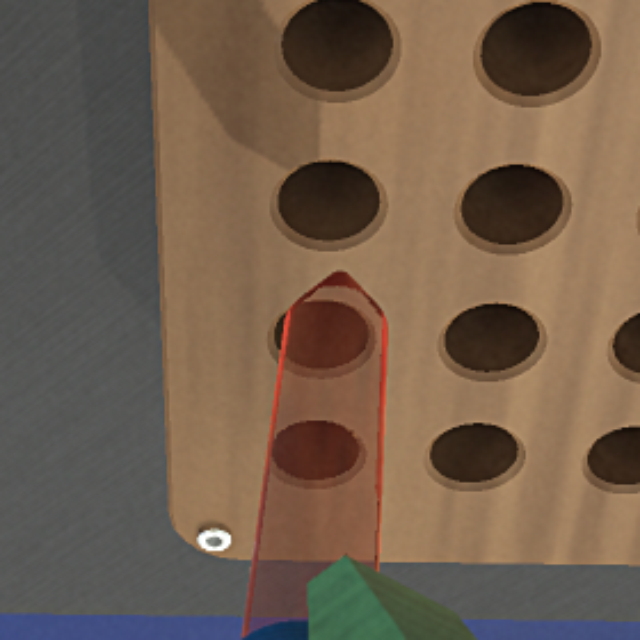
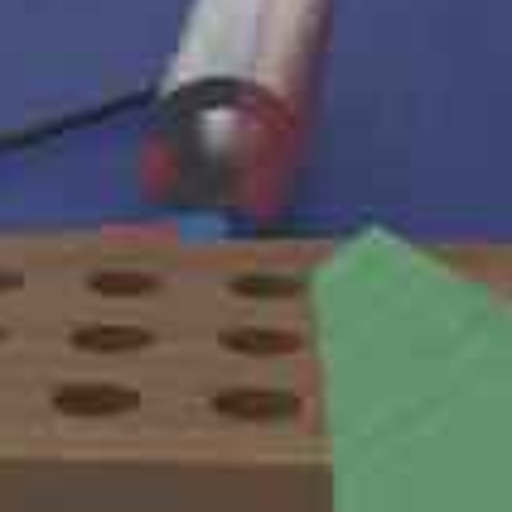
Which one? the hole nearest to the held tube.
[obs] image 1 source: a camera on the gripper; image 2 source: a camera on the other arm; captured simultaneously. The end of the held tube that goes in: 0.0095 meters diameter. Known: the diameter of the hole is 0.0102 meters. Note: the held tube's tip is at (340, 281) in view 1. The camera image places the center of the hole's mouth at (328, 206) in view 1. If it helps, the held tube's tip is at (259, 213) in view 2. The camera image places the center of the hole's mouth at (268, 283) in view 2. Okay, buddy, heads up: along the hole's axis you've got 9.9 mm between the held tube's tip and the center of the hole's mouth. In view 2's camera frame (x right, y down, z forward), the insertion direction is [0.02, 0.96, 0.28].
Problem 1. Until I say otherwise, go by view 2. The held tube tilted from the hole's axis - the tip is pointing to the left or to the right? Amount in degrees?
left, 10°
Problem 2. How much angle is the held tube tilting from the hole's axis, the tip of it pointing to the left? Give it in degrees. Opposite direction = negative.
10
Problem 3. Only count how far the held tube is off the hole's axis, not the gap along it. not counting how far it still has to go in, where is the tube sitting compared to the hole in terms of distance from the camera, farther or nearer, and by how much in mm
nearer, 0.9 mm
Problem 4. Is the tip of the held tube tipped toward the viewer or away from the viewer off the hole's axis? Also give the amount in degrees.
toward, 4°
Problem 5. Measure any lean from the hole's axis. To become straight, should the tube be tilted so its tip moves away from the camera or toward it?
It should be tilted so its tip moves away from the camera.
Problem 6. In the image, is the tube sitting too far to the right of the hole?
No
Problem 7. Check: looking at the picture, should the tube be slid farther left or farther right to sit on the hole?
Farther right
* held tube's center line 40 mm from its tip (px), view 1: (315, 561)
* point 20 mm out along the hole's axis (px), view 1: (332, 346)
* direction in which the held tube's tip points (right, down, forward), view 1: [0.06, -0.55, 0.83]
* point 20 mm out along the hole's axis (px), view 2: (268, 136)
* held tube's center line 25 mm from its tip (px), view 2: (294, 24)
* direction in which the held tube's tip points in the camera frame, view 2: [-0.16, 0.96, 0.22]
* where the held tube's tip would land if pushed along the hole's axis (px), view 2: (259, 285)
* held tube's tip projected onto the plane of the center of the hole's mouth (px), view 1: (338, 215)
